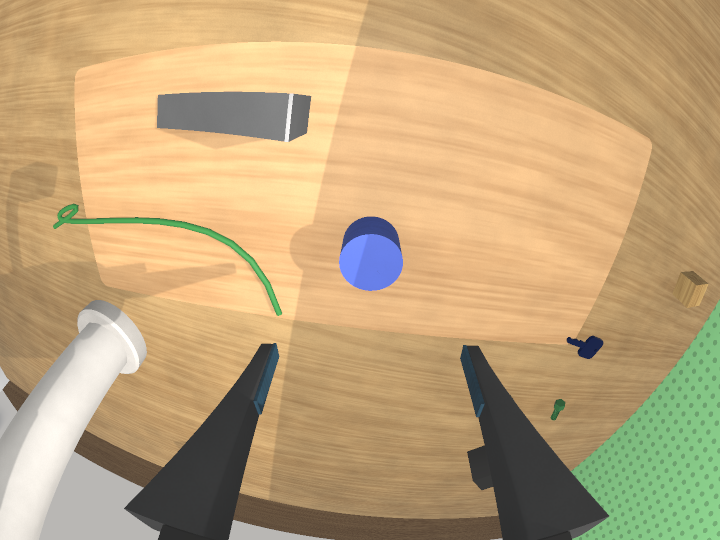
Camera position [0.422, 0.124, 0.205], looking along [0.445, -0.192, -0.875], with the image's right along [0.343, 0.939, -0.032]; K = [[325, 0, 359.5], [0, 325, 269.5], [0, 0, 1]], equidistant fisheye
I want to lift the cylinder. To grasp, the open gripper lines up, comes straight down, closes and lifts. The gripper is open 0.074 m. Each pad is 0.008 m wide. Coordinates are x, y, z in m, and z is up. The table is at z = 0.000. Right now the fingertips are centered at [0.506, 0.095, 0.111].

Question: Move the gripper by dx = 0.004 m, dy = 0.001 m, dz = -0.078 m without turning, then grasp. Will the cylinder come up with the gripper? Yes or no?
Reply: No

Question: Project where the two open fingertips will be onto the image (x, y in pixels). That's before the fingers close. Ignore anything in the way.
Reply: [313, 266] and [435, 267]

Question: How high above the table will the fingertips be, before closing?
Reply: 0.034 m

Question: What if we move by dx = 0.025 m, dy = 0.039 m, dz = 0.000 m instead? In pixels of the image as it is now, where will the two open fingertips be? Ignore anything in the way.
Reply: [389, 371] and [548, 362]

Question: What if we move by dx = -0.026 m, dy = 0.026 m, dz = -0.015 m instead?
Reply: [314, 261] and [502, 262]
